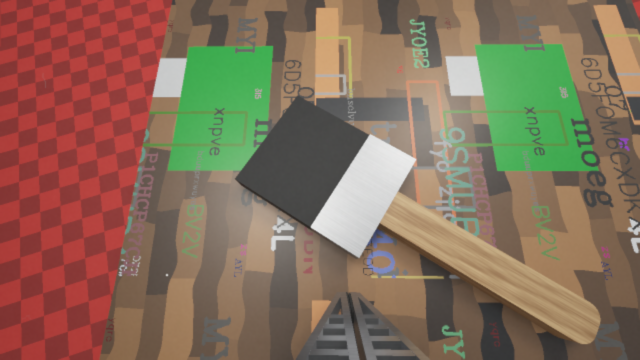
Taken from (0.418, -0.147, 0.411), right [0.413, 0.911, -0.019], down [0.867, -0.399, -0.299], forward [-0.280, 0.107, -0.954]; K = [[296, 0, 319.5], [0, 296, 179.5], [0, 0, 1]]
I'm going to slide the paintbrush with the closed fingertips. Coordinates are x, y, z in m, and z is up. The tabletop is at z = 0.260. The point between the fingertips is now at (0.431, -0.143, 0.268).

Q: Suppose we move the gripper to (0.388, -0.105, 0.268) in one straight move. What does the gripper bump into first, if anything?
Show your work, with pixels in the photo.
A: Path of the gripper's tip: (348, 297) to (378, 180)
Height above the table: 0.008 m to 0.008 m
After 0.016 m, a finger hits the paintbrush at (358, 257).
Answer: The paintbrush
